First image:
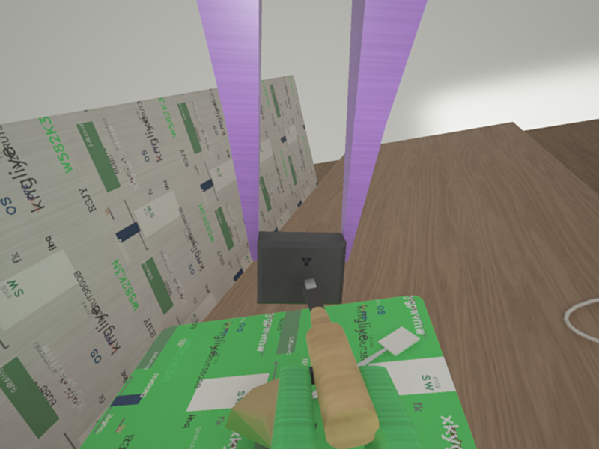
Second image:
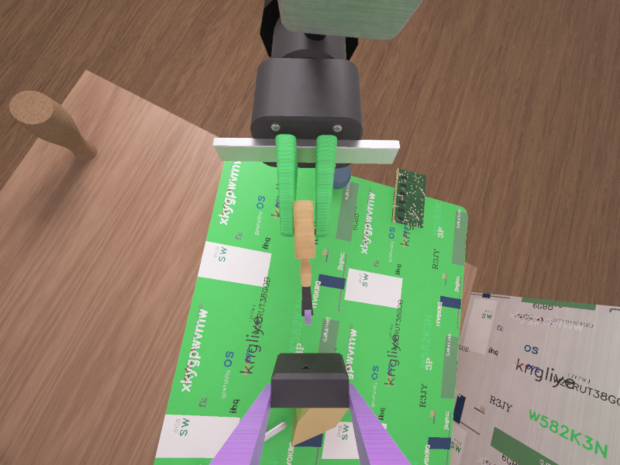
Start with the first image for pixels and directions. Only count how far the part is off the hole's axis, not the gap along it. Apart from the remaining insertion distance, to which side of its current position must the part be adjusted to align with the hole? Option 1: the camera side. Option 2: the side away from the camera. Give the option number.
2
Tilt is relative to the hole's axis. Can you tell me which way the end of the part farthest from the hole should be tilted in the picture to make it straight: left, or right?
Left
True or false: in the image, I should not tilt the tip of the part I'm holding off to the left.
True
